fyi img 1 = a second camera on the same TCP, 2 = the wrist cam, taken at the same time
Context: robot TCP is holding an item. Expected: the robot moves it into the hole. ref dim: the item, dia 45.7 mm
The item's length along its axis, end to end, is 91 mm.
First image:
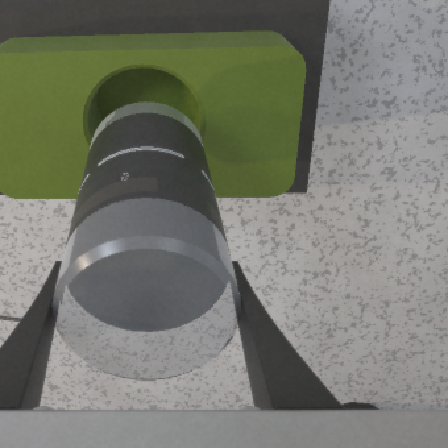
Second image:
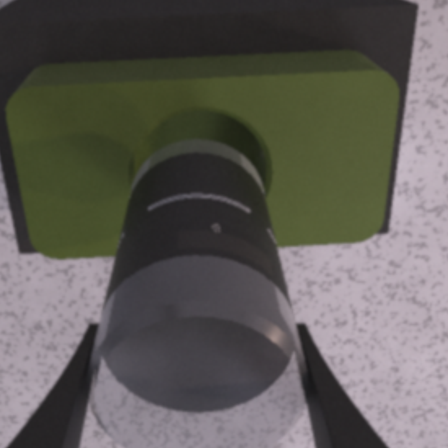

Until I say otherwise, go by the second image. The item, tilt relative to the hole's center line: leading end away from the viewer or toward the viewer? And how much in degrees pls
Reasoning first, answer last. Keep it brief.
If it were straight, the item would be seen about 27° from end-on
It's seen about 26° from end-on
Its tail end leans 27 - 26 = 1° toward the viewer, so its leading end points away from the viewer
So: 1 degree away

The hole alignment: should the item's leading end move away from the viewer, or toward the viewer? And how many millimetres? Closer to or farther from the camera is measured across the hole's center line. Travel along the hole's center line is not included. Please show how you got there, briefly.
The second image: leading end at [197, 199], hole at [200, 176]
The first image: leading end at [146, 153], hole at [144, 124]
Let g be the gap along the axis, d the offset away from the second image's camera, and s the offset to the right in the second image
s ≈ -2.2 mm
In the second image it looks 7.7 mm out along the axis: 0.42 g + 0.91 d + 0.01 s = 7.7
In the first image it looks 11.2 mm out along the axis: 0.38 g - 0.9 d + 0.22 s = 11.2
Solving: g = 24.3 mm, d = -2.7 mm
So: 2.7 mm away

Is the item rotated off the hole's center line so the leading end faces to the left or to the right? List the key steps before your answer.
Leading end at [197, 199]
50 mm back along its center line: [197, 282]
If it were straight, that would be at [206, 284]
The difference has a component of 8.6 px to the left
At about 3.74 px/mm, that's 8.6 / 3.74 = 2.3 mm
Its tail end leans asin(2.3 / 50) = 3° that way, so its leading end points to the right
So: Right
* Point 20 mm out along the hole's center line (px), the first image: [141, 142]
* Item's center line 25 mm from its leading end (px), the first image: [146, 183]
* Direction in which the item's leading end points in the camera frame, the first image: [0.00, -0.44, 0.90]
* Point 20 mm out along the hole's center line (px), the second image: [203, 200]
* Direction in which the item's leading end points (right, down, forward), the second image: [0.00, -0.44, 0.90]
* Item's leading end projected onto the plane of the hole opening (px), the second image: [194, 170]
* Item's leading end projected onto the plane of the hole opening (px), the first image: [149, 130]

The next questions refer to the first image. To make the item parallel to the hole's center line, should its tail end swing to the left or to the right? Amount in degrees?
3 degrees left
